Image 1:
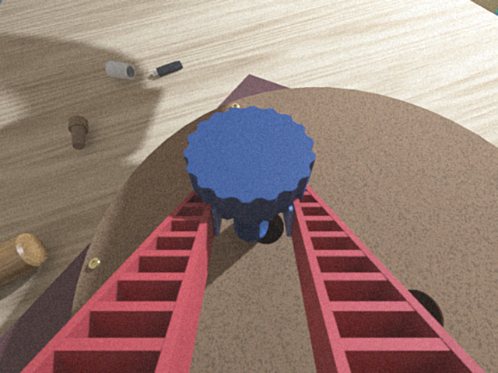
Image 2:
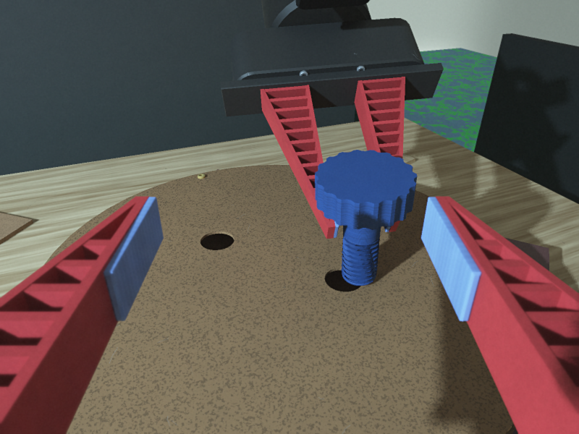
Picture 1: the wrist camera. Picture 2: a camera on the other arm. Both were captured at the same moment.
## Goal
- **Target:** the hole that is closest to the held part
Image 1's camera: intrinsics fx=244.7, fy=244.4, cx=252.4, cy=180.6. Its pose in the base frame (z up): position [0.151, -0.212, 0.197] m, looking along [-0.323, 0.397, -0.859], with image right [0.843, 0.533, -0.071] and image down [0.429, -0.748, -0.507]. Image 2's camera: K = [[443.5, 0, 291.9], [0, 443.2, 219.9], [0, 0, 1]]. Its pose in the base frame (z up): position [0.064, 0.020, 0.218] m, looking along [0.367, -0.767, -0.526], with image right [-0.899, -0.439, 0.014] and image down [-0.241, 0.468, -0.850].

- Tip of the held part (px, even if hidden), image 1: [250, 226]
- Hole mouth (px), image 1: [266, 226]
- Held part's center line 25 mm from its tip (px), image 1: [250, 204]
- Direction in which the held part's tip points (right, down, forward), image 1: [0.00, 0.59, 0.81]
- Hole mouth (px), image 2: [343, 279]
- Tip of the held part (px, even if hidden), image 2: [358, 274]
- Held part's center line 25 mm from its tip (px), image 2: [361, 240]
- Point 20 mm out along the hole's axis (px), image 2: [346, 250]
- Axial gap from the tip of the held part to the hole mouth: 2.4 mm
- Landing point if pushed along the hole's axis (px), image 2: [358, 277]
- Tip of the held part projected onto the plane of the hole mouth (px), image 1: [251, 228]
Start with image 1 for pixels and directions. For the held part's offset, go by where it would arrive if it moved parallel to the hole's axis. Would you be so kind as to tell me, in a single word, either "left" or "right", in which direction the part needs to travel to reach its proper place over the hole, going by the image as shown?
right
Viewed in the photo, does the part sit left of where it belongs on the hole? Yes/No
Yes
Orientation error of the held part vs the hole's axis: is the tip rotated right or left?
Left
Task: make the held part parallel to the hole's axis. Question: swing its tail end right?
No
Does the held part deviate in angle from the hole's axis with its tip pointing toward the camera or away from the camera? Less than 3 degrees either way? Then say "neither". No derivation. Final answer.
Toward
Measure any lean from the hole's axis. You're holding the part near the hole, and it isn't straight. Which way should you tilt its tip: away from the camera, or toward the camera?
away
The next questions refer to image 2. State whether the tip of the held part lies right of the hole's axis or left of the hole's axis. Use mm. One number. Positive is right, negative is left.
+8.2
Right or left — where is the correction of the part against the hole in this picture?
Left
